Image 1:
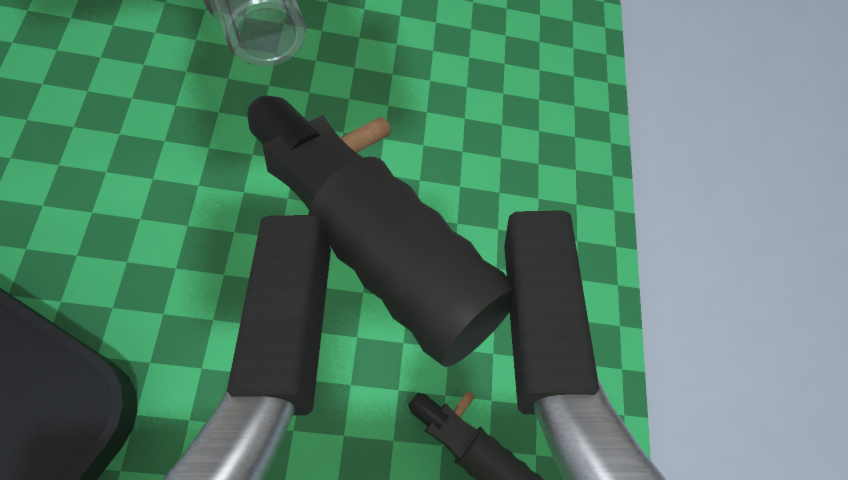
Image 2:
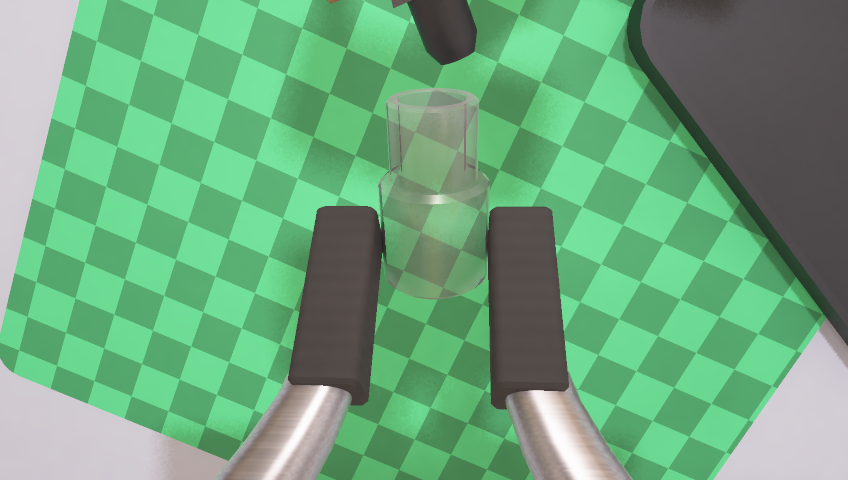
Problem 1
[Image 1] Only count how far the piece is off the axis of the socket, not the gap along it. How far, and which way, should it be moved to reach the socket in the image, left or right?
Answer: 4 mm right

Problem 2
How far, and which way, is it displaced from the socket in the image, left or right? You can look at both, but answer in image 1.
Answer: 4 mm left

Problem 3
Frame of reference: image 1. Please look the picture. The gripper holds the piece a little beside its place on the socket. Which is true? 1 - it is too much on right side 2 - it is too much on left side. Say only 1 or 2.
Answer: 2

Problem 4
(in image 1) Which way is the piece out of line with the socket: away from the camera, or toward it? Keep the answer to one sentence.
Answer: It is out of line away from the camera.

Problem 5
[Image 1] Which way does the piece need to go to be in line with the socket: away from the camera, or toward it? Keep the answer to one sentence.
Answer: It needs to go toward the camera.

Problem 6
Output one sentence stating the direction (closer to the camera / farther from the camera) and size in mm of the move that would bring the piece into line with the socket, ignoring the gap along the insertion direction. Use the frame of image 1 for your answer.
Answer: Move it 10 mm closer to the camera.

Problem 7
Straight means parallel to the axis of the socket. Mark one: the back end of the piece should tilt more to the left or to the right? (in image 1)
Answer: left
